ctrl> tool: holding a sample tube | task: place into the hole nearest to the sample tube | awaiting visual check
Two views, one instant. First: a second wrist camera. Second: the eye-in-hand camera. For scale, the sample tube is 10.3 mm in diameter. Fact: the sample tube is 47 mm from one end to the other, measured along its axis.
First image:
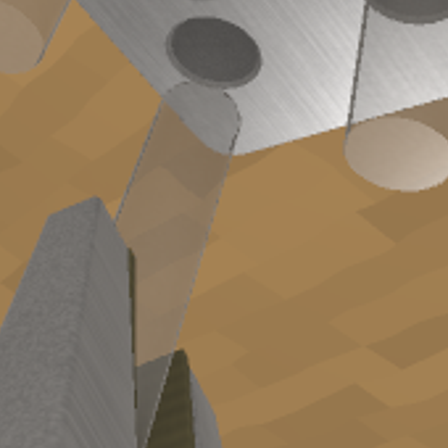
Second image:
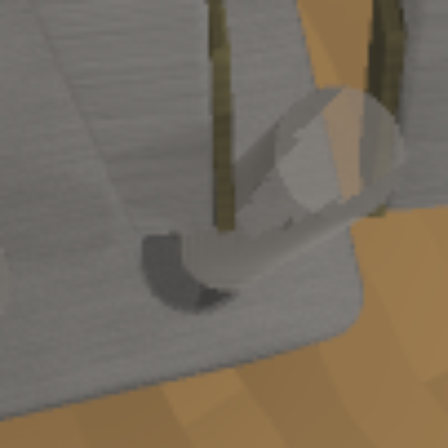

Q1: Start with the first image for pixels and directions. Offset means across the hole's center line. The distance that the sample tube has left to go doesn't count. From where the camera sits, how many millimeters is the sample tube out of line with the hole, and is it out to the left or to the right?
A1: 1 mm, to the right
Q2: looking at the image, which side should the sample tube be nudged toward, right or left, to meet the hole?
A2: left
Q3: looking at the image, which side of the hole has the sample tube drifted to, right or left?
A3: right
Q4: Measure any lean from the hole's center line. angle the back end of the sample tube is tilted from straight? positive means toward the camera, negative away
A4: +2°
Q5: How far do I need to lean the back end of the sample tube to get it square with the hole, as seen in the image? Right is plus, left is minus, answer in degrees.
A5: 2°
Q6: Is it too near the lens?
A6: No
